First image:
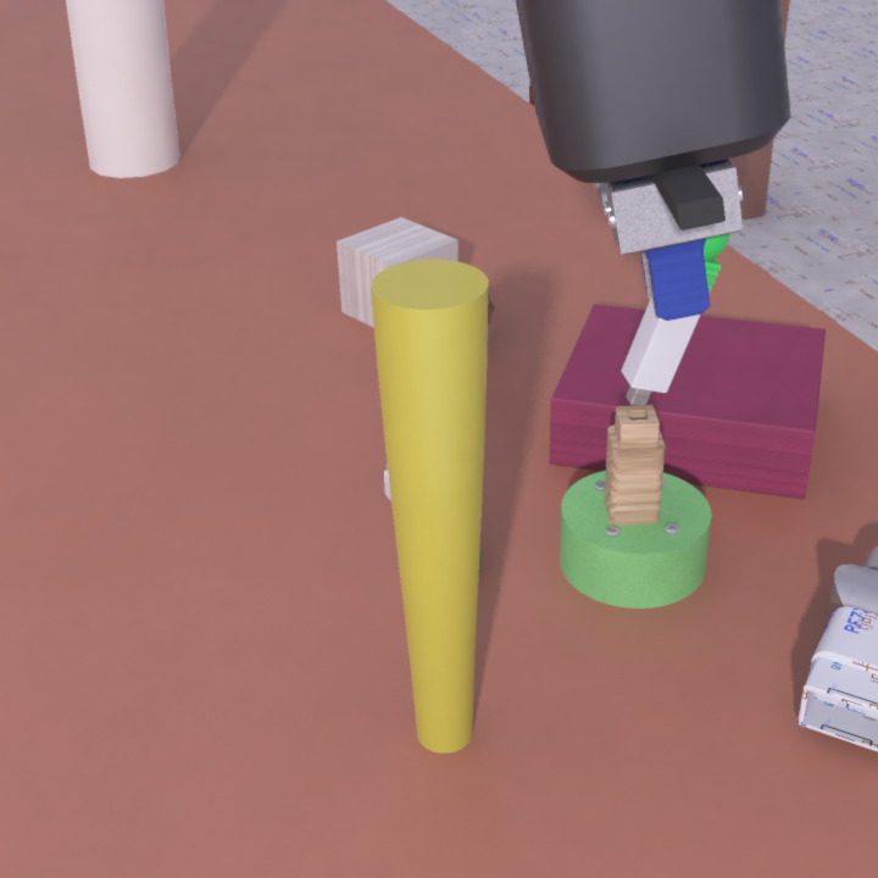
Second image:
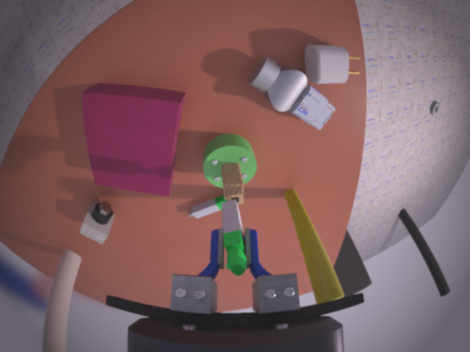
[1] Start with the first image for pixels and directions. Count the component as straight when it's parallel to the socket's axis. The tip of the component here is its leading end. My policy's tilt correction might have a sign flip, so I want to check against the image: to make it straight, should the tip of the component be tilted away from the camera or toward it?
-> The tip should be tilted away from the camera.
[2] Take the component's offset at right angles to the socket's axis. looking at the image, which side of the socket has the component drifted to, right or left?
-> left
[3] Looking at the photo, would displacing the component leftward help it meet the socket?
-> No
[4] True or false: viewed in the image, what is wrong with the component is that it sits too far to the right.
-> False
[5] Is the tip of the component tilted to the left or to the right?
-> The tip is tilted to the left.
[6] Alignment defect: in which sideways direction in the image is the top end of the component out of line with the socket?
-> Right
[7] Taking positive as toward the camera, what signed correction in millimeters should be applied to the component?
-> +3.7 mm
